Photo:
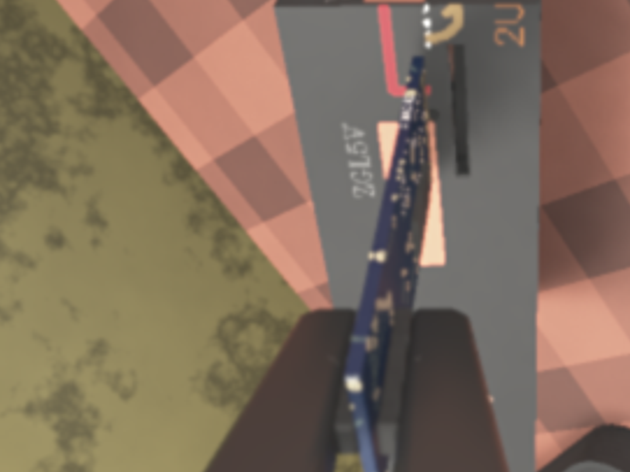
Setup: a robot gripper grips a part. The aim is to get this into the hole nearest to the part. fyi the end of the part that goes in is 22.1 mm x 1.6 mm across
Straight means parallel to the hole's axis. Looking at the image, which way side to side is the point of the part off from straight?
Right
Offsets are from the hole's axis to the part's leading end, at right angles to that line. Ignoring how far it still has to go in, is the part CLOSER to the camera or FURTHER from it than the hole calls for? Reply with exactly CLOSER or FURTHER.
FURTHER
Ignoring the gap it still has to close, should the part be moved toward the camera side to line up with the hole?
Yes
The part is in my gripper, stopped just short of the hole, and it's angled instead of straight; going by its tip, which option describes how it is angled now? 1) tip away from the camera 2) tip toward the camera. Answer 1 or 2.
2
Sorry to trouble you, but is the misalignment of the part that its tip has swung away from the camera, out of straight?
No
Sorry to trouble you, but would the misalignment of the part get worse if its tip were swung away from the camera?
No
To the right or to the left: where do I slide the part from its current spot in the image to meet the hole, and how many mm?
To the right, 5 mm
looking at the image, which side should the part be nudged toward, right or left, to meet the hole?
right
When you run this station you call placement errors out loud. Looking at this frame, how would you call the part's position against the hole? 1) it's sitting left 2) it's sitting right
1
